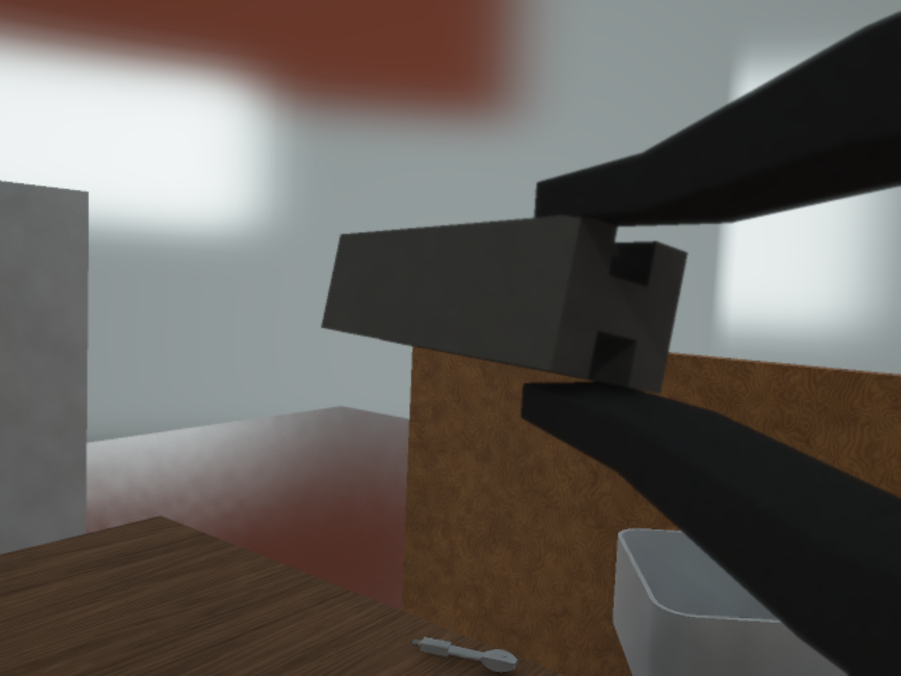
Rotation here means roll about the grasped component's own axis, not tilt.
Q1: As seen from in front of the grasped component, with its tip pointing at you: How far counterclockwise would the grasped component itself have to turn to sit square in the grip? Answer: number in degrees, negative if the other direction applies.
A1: -10.8

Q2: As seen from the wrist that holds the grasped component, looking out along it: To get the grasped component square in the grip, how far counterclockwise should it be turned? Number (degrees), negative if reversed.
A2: +10.8

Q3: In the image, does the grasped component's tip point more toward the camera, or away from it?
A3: away
